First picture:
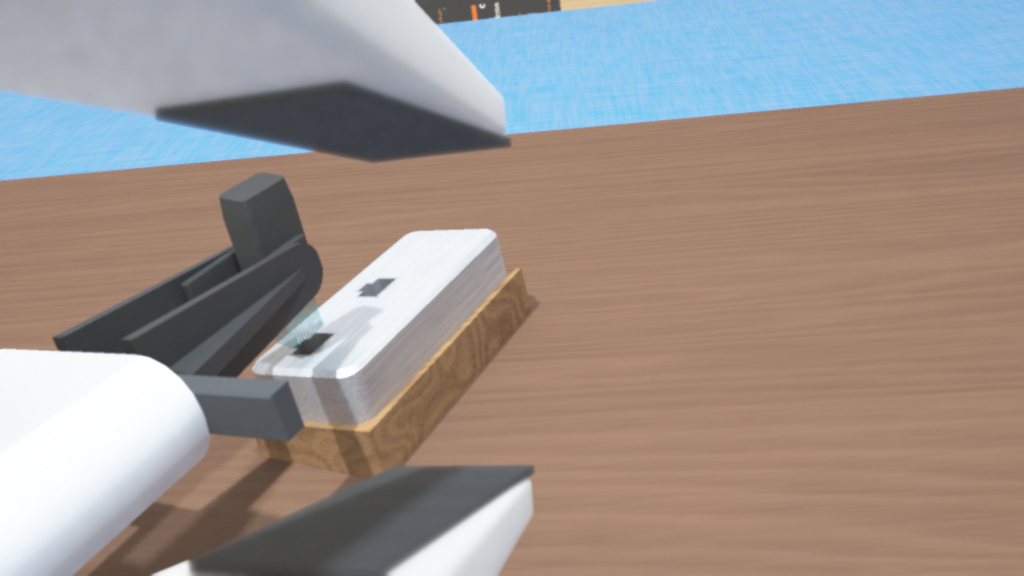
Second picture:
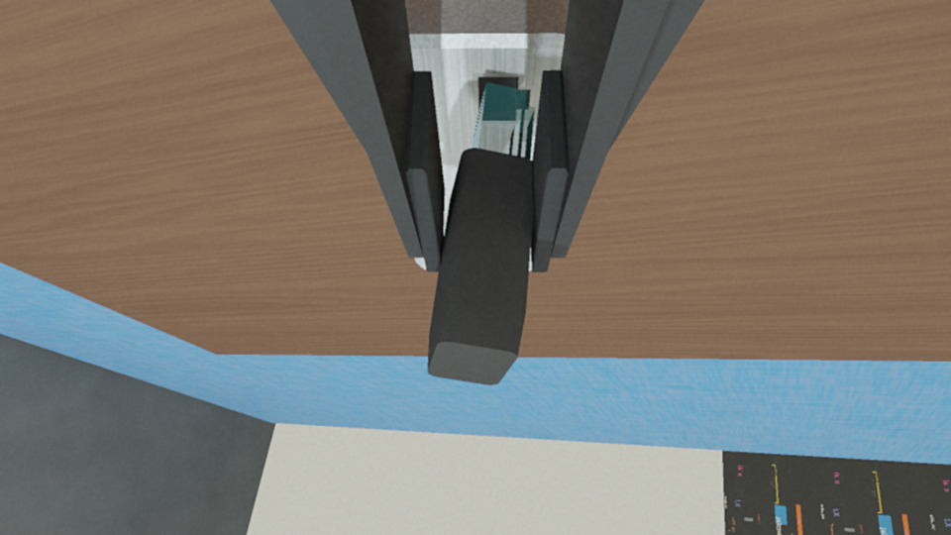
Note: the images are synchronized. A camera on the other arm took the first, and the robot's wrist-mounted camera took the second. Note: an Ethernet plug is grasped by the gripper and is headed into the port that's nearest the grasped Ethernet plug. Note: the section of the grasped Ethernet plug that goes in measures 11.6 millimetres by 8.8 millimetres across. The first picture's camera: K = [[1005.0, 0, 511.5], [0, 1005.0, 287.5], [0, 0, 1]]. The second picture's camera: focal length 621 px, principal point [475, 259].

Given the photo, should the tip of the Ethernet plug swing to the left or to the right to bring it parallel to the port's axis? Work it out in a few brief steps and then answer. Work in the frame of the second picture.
Tip at [499, 109]
30 mm back along its center line: [481, 265]
If it were straight, that would be at [501, 272]
The difference has a component of 19.4 px to the left
At about 6.81 px/mm, that's 19.4 / 6.81 = 2.8 mm
Its tail end leans asin(2.8 / 30) = 5° that way, so its tip points to the right
=> Left

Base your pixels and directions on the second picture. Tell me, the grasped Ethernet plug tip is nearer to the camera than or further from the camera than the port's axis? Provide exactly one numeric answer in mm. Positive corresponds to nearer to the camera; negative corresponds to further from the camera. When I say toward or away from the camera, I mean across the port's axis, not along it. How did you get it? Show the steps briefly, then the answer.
The second picture: tip at [499, 109], port at [497, 99]
The first picture: tip at [300, 335], port at [313, 344]
Let g be the gap along the axis, d the offset away from the second picture's camera, and s the offset to the right in the second picture
s ≈ 0.3 mm
In the second picture it looks 1.6 mm out along the axis: 0.77 g + 0.64 d = 1.6
In the first picture it looks -2.3 mm across the axis (right is positive): 0.68 d - 0.73 s = -2.3
Solving: g = 4.6 mm, d = -3.1 mm
=> 3.1

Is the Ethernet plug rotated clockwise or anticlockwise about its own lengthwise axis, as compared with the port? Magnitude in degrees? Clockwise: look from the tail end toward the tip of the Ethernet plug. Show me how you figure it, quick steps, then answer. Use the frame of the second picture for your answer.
Across its tip, its midline runs from [473, 104] to [524, 114]
Matched to the port, that would run from [473, 107] to [525, 111]
So it's rolled about 11° clockwise
=> Clockwise, 11°

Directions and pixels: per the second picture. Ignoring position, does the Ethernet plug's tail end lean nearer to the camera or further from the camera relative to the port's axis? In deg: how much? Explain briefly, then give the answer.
If it were straight, the Ethernet plug would be seen about 51° from end-on
It's seen about 48° from end-on
Its tail end leans 51 - 48 = 3° nearer to the camera, so its tip points further from the camera
=> Nearer, 3°

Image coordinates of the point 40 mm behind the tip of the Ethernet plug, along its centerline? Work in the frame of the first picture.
[257, 205]

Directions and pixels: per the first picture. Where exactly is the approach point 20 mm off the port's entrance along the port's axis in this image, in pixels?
[290, 280]

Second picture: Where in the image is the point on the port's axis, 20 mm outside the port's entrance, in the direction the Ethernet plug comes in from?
[498, 197]

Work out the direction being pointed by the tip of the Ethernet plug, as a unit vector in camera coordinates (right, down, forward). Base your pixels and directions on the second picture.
[0.11, -0.87, 0.48]

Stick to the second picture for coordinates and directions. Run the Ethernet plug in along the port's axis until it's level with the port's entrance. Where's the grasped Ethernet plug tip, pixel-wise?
[499, 87]

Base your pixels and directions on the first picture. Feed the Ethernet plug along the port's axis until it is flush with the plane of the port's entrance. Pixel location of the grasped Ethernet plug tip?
[306, 349]
